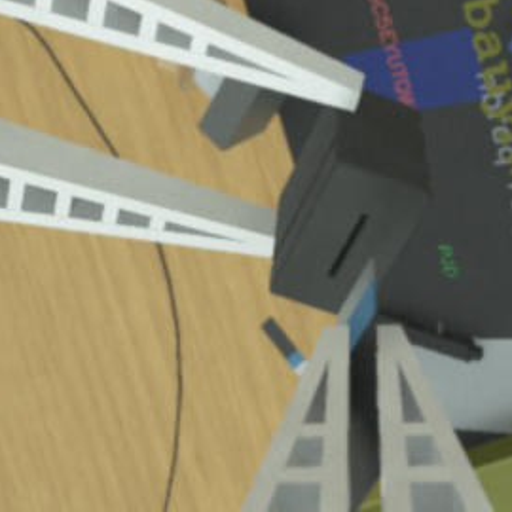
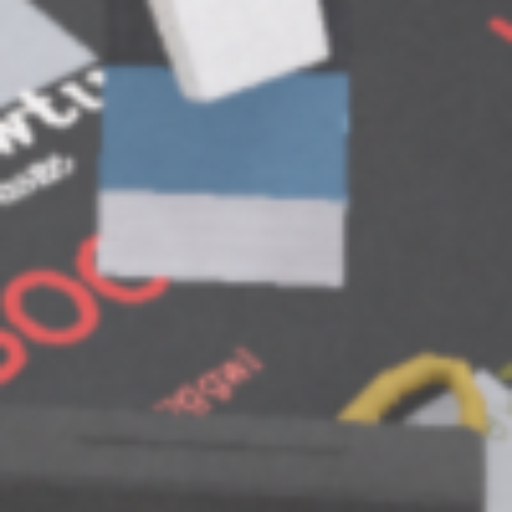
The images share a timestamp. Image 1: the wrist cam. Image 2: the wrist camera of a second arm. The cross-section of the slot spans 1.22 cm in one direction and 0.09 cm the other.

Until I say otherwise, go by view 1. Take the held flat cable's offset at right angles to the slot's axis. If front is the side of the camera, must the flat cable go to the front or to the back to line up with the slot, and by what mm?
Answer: To the front, 0.6 mm.

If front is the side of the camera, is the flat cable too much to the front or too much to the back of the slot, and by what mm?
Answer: Too much to the back, 0.6 mm.

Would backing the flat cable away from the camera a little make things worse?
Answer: Yes

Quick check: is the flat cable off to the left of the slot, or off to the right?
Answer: It's off to the right.

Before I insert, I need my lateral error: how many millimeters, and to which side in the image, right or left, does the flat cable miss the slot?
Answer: 0.9 mm, right

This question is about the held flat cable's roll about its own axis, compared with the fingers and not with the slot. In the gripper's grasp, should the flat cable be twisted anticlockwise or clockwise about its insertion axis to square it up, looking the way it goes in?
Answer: Anticlockwise
